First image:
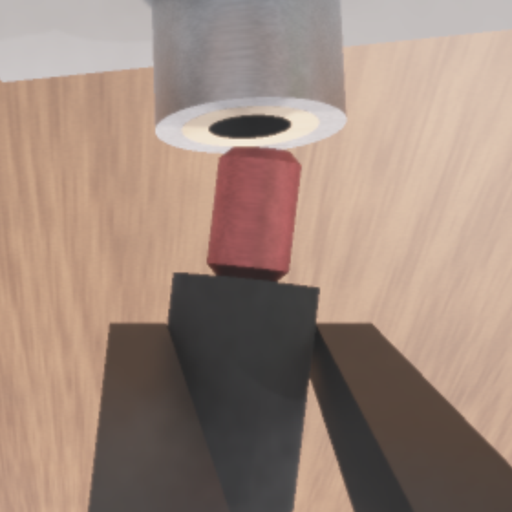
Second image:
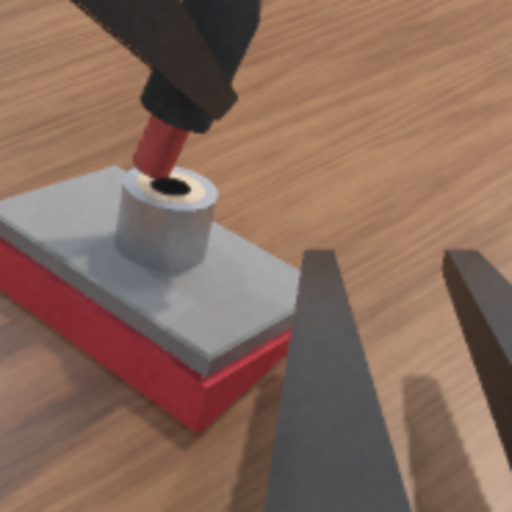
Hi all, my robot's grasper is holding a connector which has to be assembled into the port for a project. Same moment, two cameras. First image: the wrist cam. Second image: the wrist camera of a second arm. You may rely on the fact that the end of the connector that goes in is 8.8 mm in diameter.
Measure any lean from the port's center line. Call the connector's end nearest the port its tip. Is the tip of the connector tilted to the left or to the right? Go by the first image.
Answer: The tip is tilted to the right.

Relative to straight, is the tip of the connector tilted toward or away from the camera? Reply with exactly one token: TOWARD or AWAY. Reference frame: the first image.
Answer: TOWARD

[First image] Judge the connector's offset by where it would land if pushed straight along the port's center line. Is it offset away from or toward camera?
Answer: Toward

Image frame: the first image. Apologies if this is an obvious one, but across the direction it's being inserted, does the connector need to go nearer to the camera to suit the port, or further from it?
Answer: further
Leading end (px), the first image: (261, 149)
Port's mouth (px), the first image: (249, 126)
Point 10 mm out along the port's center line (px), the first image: (253, 214)
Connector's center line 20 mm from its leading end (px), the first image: (239, 335)
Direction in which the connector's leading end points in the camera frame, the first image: [0.11, -0.99, -0.03]
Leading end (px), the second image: (149, 170)
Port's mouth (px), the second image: (170, 186)
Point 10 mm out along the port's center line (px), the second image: (178, 144)
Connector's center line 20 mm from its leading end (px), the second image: (186, 86)
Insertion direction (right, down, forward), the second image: [-0.17, 0.85, 0.50]
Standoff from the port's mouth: 4 mm
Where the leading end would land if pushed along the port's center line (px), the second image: (146, 189)
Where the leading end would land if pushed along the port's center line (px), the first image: (259, 109)

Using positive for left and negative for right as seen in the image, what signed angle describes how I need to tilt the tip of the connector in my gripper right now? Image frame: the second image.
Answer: -14°

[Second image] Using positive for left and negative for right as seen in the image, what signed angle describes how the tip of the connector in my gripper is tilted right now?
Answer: 14°
